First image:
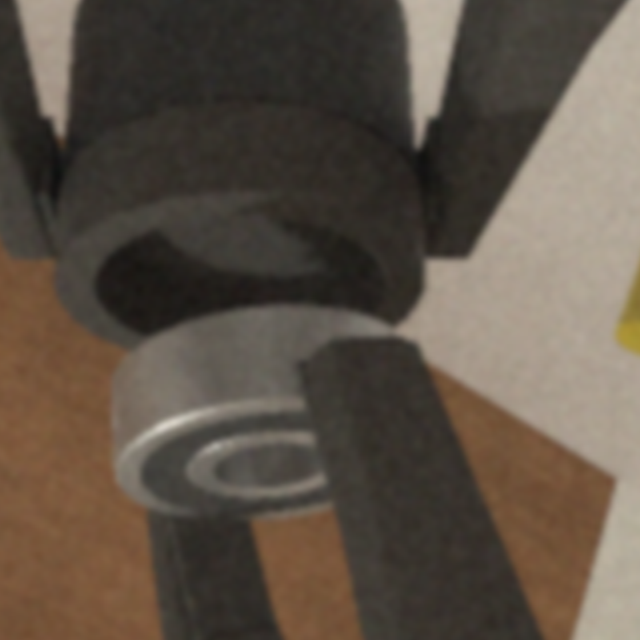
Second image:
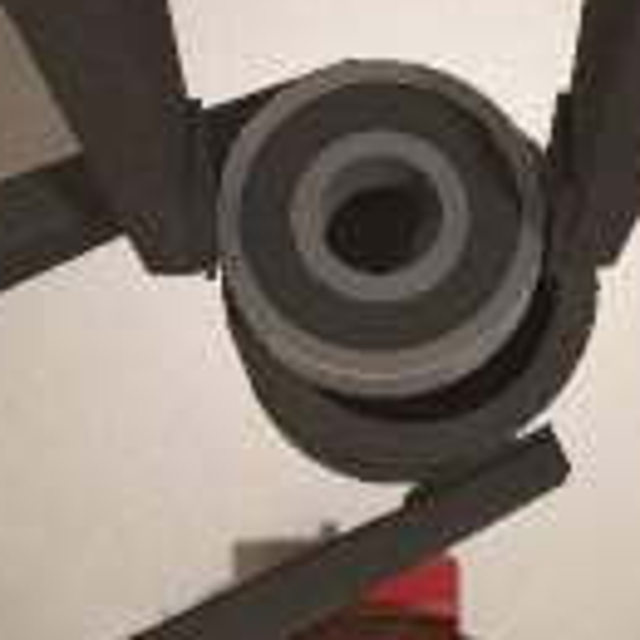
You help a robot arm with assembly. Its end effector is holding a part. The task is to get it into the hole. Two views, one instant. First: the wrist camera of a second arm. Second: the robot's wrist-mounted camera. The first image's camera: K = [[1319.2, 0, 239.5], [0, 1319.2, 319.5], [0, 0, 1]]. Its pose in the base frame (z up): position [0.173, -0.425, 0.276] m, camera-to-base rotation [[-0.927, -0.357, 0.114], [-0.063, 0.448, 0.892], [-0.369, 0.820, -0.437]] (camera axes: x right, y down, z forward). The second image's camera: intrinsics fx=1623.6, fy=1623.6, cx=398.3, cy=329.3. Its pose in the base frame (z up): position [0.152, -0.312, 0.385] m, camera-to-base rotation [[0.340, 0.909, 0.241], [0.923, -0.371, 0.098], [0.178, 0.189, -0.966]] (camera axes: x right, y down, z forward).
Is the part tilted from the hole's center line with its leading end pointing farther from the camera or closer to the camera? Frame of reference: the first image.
Farther
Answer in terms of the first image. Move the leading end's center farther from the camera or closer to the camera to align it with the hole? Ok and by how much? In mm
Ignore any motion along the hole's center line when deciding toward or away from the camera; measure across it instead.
2.7 mm farther
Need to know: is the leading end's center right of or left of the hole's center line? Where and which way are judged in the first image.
Right
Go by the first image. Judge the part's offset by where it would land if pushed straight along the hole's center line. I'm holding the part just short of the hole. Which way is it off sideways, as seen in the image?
Right.
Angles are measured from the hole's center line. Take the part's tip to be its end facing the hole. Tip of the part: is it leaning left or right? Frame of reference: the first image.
Left.
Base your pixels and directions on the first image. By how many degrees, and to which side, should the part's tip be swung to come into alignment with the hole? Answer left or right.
5.3 degrees, right
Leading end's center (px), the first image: (262, 380)
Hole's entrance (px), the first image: (239, 291)
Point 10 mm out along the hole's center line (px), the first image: (239, 370)
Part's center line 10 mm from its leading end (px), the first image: (271, 464)
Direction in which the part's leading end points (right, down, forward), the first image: [-0.09, -0.88, 0.48]
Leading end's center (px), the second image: (383, 242)
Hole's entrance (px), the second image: (411, 275)
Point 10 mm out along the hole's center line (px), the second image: (415, 257)
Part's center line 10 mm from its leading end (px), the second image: (379, 214)
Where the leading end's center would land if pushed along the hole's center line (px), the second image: (380, 266)
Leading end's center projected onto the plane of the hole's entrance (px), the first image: (261, 280)
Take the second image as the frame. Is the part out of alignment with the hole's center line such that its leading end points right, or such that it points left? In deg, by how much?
4.0° right
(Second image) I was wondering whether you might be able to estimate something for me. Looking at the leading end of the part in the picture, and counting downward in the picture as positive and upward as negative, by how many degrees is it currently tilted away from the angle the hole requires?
+3.9°
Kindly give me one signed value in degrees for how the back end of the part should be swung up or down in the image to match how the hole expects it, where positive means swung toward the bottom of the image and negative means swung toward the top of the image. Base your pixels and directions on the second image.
+3.9°
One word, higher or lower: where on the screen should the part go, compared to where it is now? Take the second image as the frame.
lower
